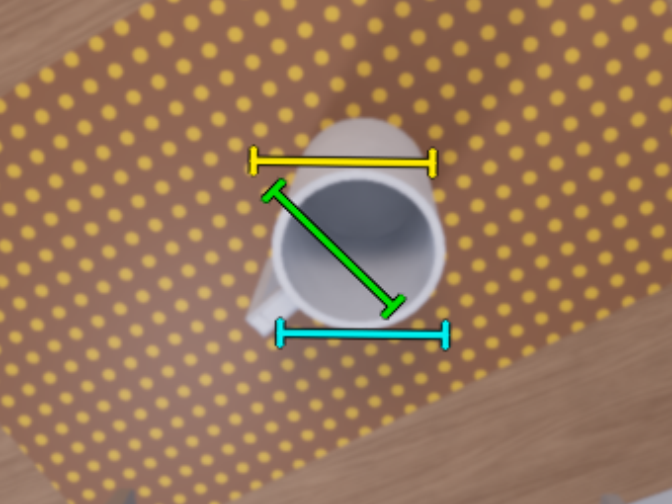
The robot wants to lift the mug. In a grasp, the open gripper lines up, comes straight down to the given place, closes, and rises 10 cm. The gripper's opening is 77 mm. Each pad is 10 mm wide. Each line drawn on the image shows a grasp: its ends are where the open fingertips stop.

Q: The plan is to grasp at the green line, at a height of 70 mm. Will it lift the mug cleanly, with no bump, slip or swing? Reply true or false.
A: true
